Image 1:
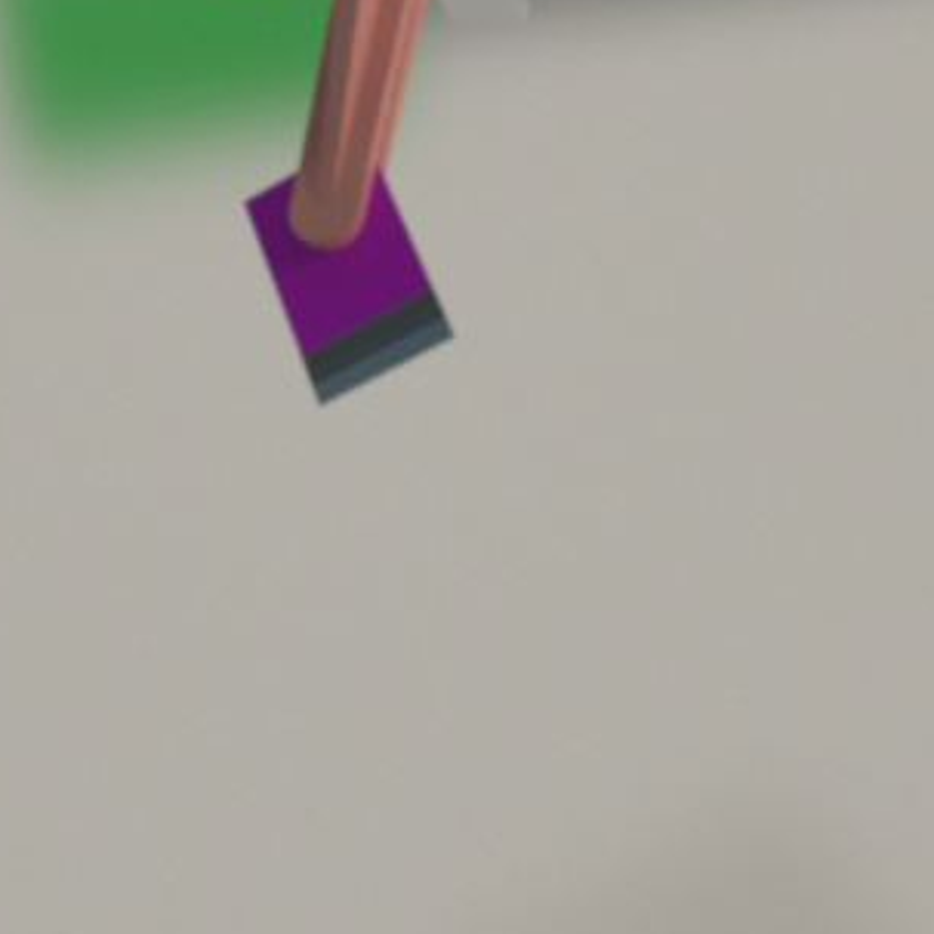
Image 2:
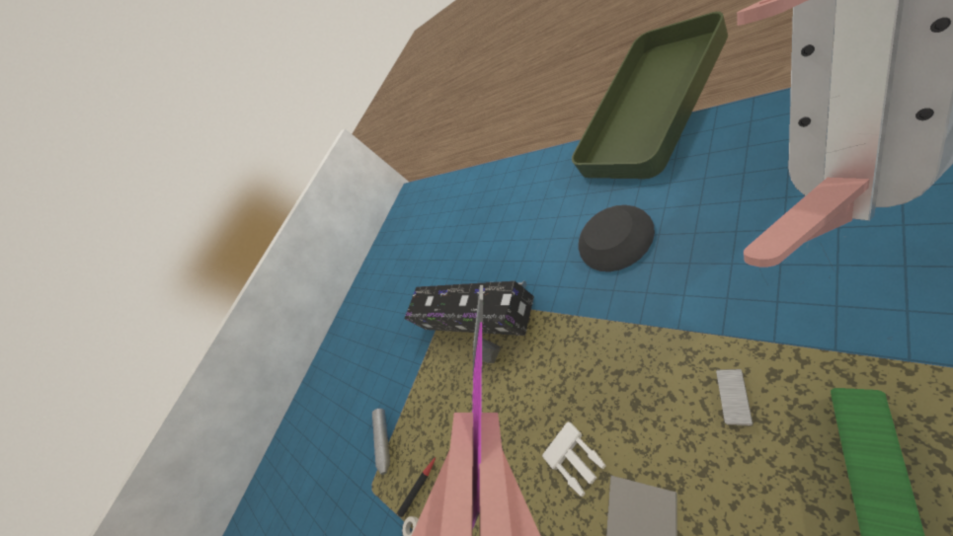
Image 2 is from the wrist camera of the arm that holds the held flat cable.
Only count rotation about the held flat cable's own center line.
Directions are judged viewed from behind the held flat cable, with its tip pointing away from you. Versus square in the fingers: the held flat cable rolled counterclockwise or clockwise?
clockwise

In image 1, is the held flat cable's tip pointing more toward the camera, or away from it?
toward

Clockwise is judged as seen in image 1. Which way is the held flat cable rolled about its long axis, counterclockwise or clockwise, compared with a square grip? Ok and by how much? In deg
3 degrees counterclockwise
